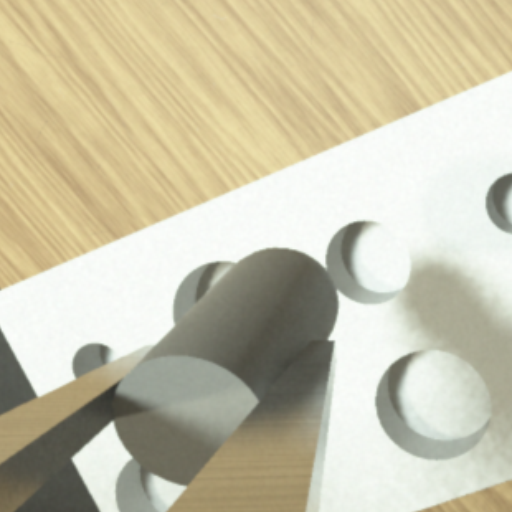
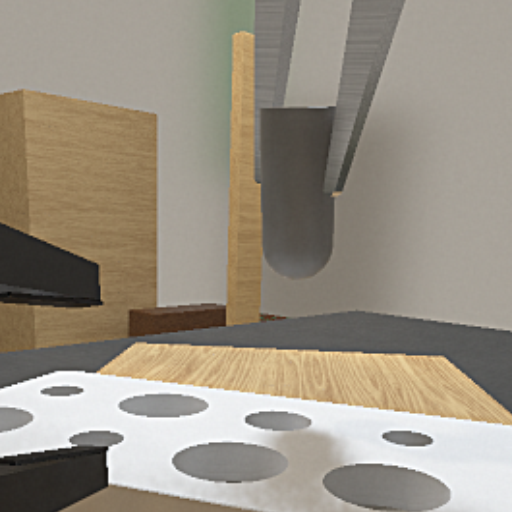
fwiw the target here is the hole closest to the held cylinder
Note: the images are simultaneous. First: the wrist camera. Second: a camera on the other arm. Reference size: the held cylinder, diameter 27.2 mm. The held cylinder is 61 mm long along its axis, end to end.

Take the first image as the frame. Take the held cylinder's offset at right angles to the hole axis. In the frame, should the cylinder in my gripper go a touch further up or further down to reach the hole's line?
down
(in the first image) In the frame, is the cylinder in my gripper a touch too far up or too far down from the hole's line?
up
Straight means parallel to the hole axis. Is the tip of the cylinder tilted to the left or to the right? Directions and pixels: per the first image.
The tip is tilted to the left.
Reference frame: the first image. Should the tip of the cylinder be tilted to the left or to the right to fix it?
The tip should be tilted to the right.
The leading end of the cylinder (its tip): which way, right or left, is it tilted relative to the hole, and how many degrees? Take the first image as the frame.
Left, 4°
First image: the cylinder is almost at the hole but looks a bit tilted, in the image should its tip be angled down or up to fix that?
its tip should be angled down.
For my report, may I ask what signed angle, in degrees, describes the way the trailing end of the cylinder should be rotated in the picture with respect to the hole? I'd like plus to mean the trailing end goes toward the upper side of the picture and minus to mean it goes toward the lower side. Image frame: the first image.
+9°
